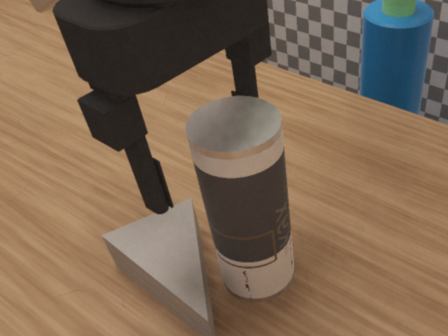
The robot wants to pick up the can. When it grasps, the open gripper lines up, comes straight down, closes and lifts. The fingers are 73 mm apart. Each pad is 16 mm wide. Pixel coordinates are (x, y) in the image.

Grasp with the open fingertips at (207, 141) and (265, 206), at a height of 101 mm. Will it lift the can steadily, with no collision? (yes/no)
yes
